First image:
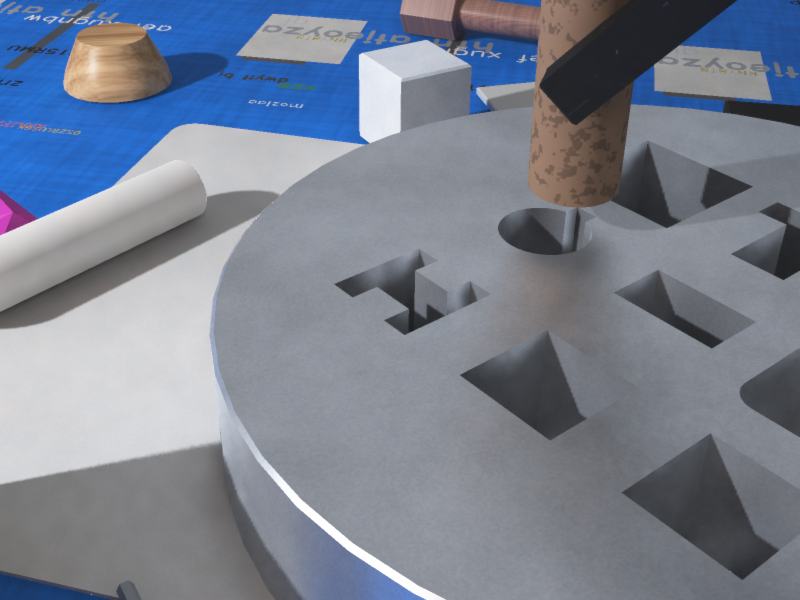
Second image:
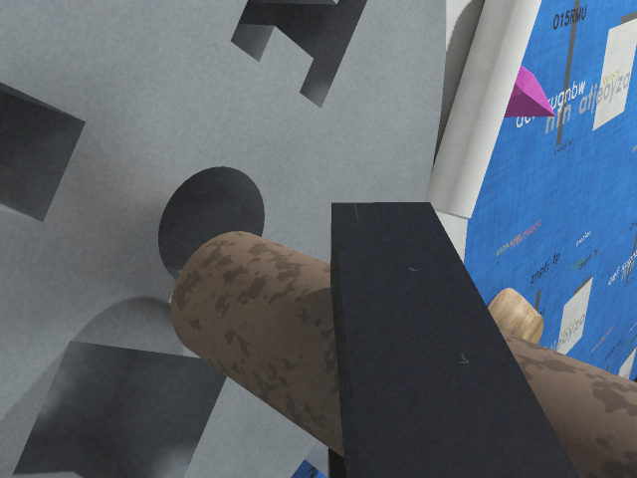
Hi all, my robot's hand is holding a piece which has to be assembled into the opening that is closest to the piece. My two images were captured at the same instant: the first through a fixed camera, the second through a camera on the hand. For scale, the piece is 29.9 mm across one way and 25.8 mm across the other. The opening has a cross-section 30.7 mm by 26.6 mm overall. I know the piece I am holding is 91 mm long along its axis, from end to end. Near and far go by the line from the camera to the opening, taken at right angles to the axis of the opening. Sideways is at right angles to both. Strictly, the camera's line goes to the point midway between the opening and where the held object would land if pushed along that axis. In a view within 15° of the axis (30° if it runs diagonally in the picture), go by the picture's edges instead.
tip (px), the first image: (573, 183)
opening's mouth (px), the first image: (544, 230)
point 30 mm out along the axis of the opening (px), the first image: (554, 133)
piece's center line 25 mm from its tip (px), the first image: (581, 102)
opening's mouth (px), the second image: (215, 228)
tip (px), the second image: (229, 294)
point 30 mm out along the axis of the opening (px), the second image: (314, 276)
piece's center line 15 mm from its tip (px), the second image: (278, 320)
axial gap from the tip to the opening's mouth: 11.3 mm
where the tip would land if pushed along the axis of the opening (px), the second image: (197, 275)
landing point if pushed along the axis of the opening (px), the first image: (569, 218)
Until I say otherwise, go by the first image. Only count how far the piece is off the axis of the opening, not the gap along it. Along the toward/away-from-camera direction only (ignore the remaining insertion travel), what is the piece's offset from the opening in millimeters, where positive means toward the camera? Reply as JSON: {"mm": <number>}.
{"mm": -8.3}
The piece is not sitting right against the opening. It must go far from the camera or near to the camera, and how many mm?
Near to the camera, by 8.3 mm.
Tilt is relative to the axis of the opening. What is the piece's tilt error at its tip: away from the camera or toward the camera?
The tip is off by 2.7° away from the camera.
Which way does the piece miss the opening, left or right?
right
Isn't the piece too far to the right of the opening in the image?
Yes
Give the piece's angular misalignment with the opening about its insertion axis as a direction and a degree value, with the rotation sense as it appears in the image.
anticlockwise 34.2 deg
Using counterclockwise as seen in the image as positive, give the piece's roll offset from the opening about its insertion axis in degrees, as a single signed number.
34.2
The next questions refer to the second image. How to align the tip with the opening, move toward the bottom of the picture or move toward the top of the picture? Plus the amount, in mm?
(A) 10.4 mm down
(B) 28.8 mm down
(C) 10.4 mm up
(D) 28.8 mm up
C
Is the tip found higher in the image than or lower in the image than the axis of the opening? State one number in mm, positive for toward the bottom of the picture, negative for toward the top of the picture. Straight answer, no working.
+10.4
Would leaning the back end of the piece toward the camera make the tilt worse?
Yes
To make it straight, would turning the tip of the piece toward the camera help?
Yes
